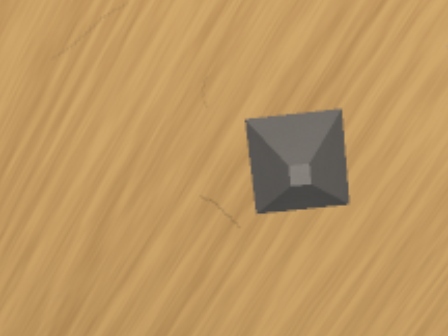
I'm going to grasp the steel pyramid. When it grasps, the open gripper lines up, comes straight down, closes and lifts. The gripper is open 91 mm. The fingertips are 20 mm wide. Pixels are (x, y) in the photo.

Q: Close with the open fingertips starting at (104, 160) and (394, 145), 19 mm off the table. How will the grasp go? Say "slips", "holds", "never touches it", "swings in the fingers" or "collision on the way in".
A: holds
